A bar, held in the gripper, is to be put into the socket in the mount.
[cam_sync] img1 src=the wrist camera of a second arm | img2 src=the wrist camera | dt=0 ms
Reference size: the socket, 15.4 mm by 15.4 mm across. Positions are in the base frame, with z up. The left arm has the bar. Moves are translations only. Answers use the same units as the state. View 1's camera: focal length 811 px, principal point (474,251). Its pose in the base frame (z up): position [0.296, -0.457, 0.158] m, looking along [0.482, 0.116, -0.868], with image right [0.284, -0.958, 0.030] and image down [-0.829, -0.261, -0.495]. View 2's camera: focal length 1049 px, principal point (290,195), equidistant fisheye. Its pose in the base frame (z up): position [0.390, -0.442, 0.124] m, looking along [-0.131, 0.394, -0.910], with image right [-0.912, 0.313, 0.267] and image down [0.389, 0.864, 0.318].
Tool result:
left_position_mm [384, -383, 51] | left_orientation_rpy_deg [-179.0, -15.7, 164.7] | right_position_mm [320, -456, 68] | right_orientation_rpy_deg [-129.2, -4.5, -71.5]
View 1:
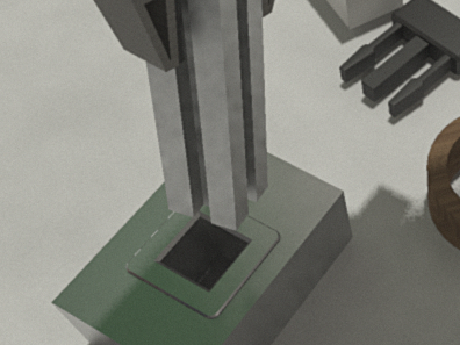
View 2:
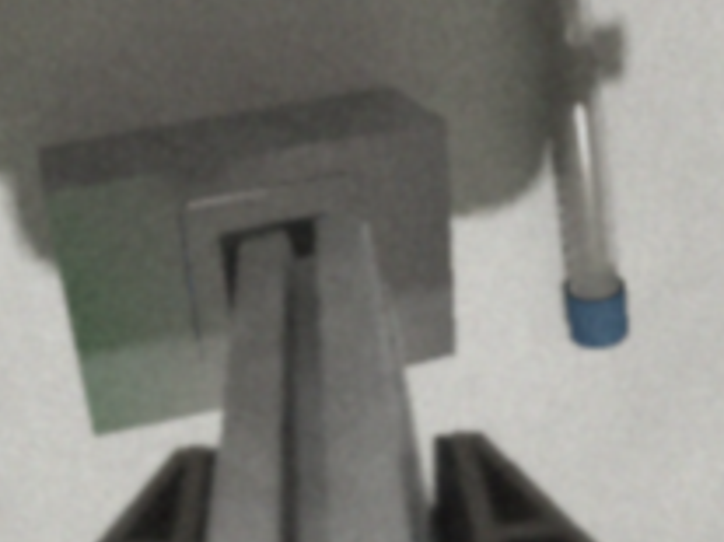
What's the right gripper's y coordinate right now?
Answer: -456
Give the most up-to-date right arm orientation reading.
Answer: [-129.2, -4.5, -71.5]
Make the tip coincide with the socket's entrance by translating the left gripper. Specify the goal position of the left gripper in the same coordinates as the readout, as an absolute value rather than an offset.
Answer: [385, -370, 20]
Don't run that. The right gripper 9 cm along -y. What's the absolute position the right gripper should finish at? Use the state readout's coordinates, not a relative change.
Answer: [320, -546, 68]
